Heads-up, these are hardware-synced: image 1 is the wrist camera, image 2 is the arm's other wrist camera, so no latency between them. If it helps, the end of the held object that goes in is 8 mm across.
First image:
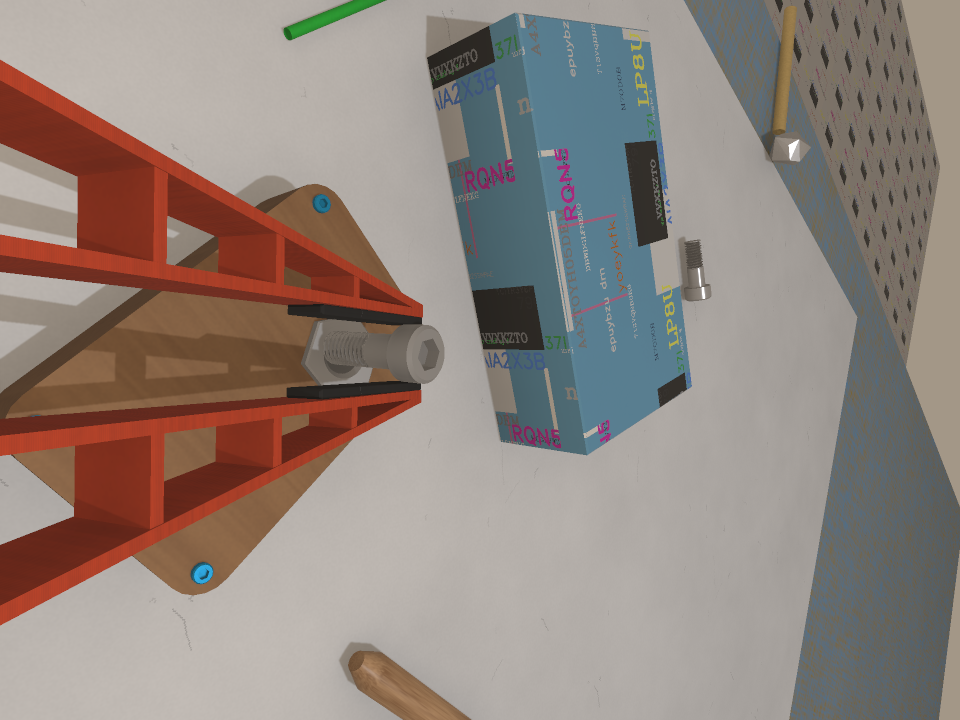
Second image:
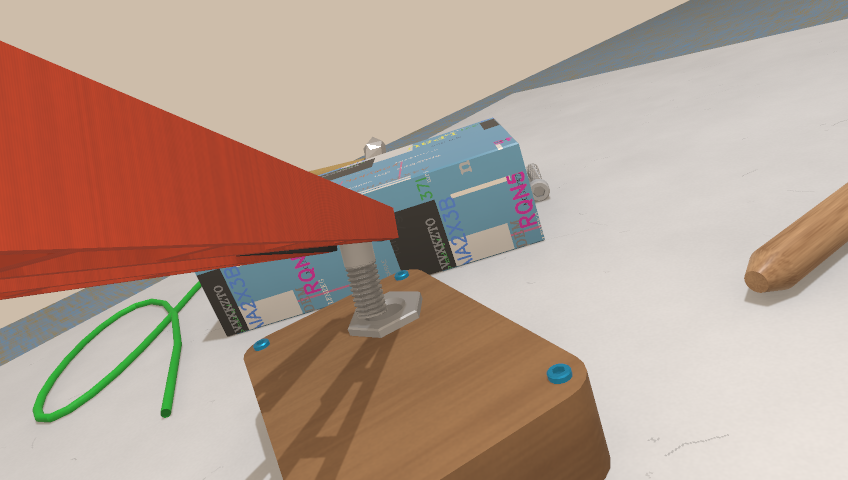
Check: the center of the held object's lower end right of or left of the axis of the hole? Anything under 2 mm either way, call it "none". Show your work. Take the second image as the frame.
Tip at (372, 313), hole at (384, 309)
Gap along the axis ≈ 0.9 mm
Pushed straight in, it lands at (373, 316)
Its miss has a component of 12.7 px left
Scale that way ≈ 4.04 px/mm
Offset = 12.7 / 4.04 = 3.1 mm
Answer: Left

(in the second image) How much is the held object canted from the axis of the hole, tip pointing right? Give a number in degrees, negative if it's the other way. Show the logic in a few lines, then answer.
Tip at (372, 313)
10 mm back along its center line: (363, 274)
If it were straight, that would be at (358, 278)
The difference has a component of 5.7 px right
At about 4.16 px/mm, that's 5.7 / 4.16 = 1.4 mm
Its tail end leans asin(1.4 / 10) = 8° that way, so its tip points left
Answer: -8

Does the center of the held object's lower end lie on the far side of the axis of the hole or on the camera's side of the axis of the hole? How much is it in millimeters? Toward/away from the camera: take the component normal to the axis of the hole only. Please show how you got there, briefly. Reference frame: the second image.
The second image: tip at (372, 313), hole at (384, 309)
The first image: tip at (334, 347), hole at (344, 355)
Let g be the gap along the axis, d the offset away from the second image's camera, and s the offset to the right in the second image
s ≈ -3.1 mm
In the second image it looks 0.0 mm out along the axis: 0.92 g + 0.4 d = 0.0
In the first image it looks -1.8 mm across the axis (down is positive): -0.51 d + 0.86 s = -1.8
Solving: g = 0.7 mm, d = -1.7 mm
Answer: 1.7 mm to the camera's side

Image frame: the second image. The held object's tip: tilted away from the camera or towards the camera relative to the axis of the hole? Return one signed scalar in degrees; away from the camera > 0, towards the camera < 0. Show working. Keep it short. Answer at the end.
If it were straight, the held object would be seen about 66° from end-on
It's seen about 75° from end-on
Its tail end leans 75 - 66 = 9° away from the camera, so its tip points towards the camera
Answer: -9

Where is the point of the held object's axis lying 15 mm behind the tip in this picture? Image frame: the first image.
(382, 351)

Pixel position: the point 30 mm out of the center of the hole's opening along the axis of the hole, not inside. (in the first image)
(423, 357)

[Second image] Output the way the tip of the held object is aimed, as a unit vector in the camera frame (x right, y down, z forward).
[0.21, 0.96, 0.15]

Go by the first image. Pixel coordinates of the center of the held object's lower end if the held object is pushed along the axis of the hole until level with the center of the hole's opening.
(332, 347)
